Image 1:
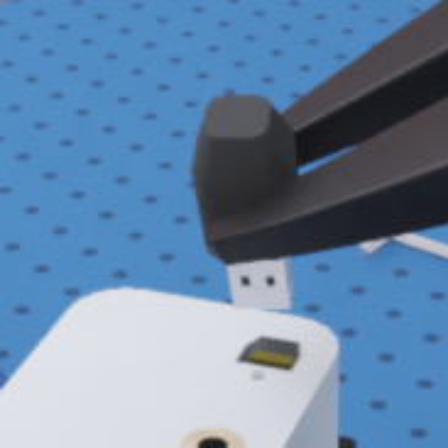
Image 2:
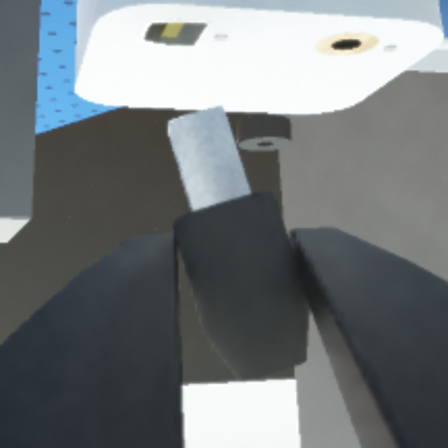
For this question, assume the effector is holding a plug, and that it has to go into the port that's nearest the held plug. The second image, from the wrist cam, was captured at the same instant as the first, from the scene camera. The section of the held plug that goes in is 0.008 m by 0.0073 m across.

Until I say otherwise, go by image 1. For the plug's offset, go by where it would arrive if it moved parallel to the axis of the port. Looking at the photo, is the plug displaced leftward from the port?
Yes
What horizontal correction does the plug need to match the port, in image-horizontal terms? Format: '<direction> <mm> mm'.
right 0.8 mm
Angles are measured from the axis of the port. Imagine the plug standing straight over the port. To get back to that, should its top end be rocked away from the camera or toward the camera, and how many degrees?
Away from the camera, 14 degrees.
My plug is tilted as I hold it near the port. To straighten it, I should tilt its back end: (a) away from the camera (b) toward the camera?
a
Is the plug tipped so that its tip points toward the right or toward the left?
Its tip points toward the right.
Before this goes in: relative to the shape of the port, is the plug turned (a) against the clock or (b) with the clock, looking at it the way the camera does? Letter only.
a
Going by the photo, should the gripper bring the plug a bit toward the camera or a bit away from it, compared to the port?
A bit away from the camera, 2.4 mm.
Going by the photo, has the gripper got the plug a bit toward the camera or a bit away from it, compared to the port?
A bit toward the camera, 2.4 mm.
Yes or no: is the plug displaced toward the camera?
Yes
